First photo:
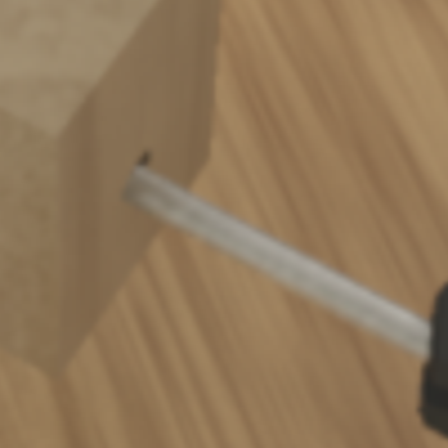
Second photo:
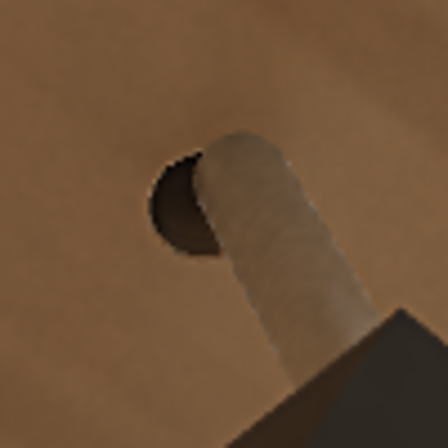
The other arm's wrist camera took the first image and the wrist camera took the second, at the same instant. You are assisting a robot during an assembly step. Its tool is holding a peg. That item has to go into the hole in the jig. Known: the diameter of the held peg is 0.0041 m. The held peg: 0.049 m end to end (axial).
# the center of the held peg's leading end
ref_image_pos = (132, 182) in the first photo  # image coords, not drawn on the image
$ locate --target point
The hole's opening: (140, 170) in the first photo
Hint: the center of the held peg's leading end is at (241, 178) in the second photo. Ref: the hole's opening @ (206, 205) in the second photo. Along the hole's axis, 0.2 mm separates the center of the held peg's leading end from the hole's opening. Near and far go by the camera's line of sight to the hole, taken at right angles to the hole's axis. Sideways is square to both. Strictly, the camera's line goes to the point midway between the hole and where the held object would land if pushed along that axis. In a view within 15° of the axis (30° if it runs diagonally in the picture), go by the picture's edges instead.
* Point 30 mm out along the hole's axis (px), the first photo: (392, 304)
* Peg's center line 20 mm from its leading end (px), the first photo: (298, 272)
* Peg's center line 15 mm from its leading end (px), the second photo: (306, 297)
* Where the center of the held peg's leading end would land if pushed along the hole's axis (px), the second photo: (240, 177)
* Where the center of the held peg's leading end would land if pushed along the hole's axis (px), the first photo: (130, 182)
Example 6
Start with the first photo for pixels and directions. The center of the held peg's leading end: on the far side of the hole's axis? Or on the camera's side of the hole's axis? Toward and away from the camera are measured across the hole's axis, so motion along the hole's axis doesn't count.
Camera's side
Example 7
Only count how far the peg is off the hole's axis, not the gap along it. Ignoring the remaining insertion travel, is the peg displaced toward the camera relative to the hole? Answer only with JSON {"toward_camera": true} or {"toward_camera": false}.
{"toward_camera": true}
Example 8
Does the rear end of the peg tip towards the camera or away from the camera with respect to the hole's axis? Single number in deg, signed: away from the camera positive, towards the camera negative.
0
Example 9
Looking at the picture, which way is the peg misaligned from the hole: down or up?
Down
